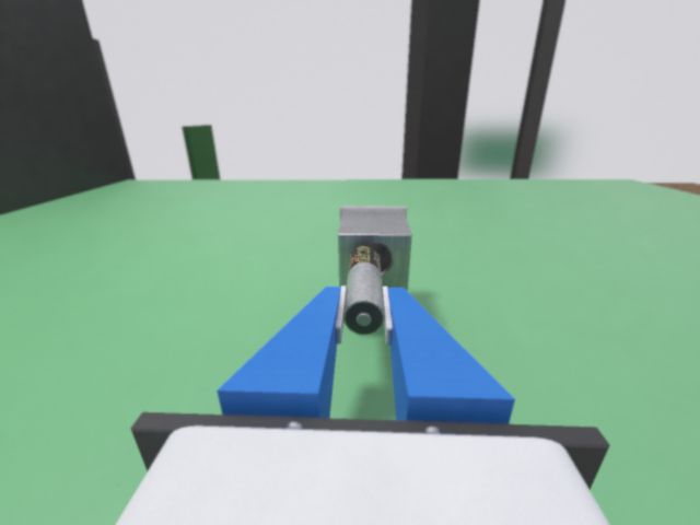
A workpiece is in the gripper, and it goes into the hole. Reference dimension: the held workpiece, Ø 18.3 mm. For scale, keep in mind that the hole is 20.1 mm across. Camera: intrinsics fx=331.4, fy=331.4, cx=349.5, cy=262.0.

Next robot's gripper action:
Shift the workpiece 6.8 mm right and 1.0 mm to the far side. Then push it straight in.
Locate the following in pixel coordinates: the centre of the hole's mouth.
x=375, y=259
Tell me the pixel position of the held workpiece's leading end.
x=364, y=259
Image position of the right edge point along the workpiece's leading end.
x=379, y=259
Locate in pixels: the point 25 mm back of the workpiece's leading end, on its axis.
x=364, y=277
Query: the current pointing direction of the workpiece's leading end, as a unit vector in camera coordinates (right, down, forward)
[0.05, -0.41, 0.91]
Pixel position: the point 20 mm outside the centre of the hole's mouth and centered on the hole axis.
x=376, y=273
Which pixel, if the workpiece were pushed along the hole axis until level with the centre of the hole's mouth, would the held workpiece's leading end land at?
x=364, y=258
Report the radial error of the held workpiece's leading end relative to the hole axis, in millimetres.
6.8
